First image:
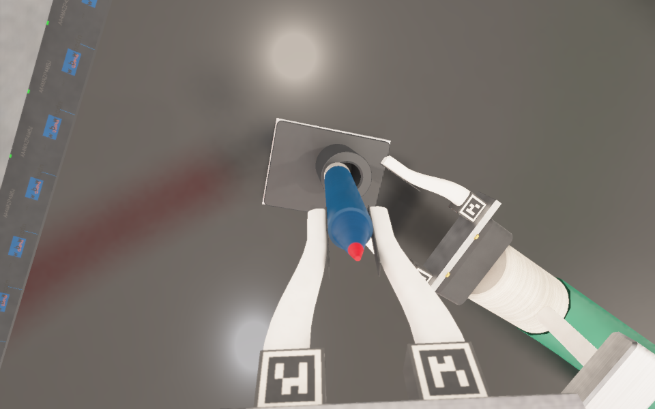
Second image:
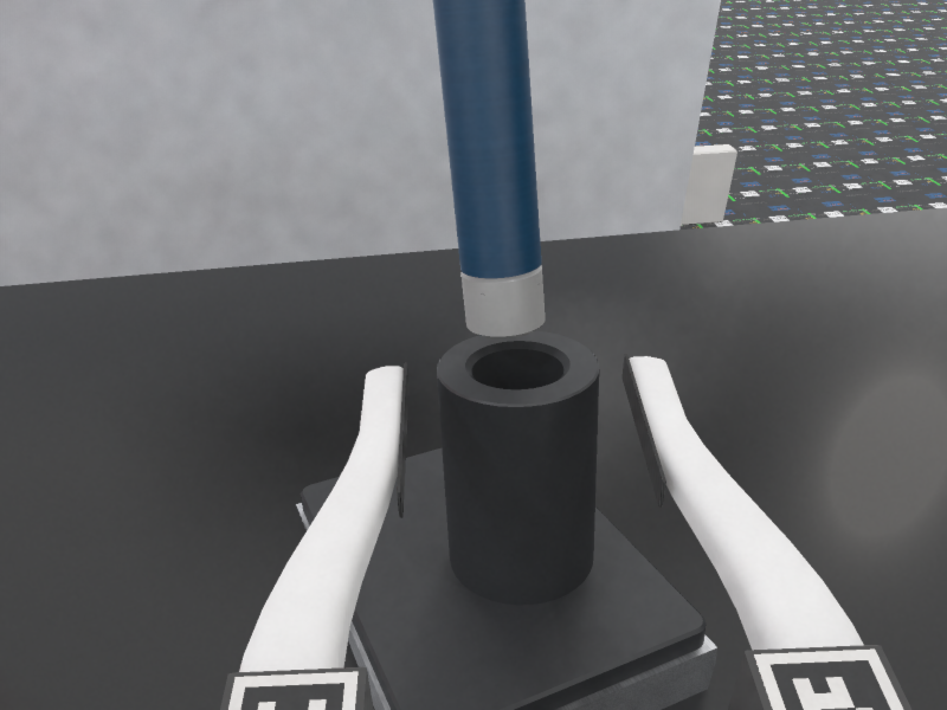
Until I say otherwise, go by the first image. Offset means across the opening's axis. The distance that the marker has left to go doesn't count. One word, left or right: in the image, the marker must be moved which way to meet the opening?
right

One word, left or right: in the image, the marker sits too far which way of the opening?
left

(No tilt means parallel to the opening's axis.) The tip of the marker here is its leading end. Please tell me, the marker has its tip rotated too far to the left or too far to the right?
Too far to the right.

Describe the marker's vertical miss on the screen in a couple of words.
Too far up

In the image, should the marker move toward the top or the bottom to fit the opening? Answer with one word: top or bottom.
bottom

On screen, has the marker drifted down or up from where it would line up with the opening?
Up
